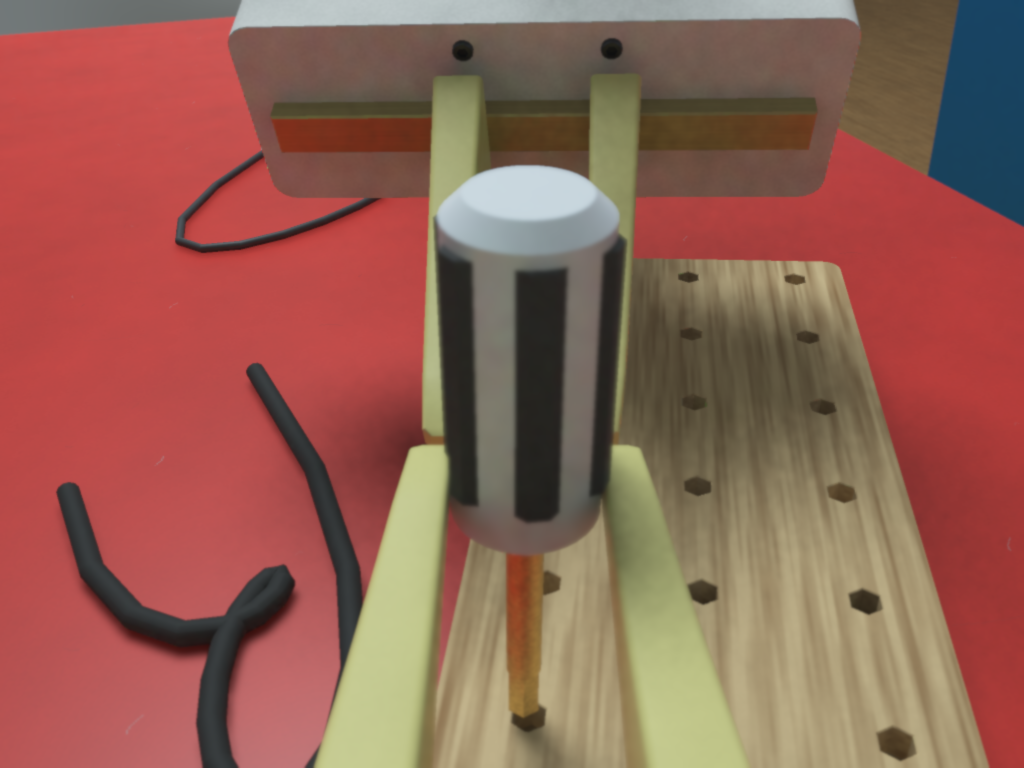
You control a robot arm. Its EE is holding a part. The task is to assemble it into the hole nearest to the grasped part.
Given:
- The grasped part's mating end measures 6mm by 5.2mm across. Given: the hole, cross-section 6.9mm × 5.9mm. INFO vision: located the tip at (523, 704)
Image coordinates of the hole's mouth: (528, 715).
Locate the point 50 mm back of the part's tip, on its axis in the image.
(525, 485)
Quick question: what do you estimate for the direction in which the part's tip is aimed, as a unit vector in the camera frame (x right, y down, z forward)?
[0.00, 0.83, 0.56]
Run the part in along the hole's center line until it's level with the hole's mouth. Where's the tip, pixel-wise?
(523, 715)
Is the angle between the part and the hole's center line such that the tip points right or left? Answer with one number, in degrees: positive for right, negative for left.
-2
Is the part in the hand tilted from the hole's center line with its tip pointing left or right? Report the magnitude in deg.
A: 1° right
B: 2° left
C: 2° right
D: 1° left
B
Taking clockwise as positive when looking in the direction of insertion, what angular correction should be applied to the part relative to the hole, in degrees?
7°
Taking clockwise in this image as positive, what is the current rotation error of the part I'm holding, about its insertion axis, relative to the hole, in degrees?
-7°
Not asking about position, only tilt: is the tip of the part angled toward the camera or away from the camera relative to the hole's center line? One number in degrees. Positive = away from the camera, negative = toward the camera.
-1
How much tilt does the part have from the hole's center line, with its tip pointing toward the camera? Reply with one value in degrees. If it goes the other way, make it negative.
1
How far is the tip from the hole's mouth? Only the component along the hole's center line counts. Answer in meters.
0.003 m
